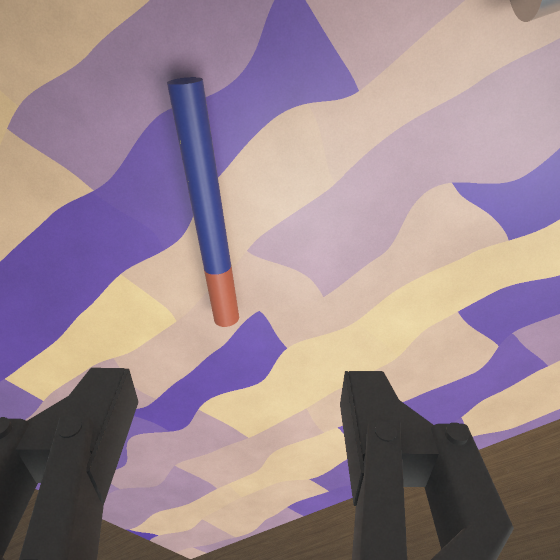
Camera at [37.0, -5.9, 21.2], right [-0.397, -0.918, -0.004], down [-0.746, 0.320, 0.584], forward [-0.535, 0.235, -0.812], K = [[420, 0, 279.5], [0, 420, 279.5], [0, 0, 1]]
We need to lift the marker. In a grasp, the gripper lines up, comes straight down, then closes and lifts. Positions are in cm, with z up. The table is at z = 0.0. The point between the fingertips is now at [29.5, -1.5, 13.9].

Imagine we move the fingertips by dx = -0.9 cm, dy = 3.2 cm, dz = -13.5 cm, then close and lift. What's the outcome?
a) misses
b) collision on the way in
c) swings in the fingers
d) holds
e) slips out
d

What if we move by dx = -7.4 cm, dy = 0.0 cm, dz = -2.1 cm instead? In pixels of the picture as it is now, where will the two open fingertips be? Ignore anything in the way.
[258, 457] and [395, 459]

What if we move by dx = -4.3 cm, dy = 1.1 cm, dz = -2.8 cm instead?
[197, 404] and [342, 406]

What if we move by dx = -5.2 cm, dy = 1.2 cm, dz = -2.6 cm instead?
[206, 422] and [347, 424]

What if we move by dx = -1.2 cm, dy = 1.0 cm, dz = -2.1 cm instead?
[148, 365] and [317, 367]
